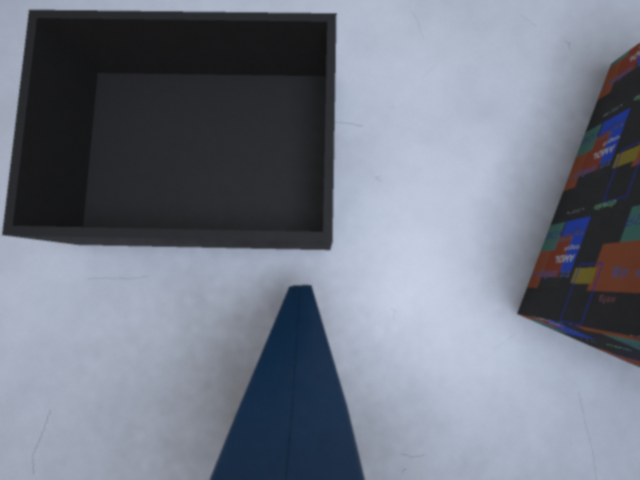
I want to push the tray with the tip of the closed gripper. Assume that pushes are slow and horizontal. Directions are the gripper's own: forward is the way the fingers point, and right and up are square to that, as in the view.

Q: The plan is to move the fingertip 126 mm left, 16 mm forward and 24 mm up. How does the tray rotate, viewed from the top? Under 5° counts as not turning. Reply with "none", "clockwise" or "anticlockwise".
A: none
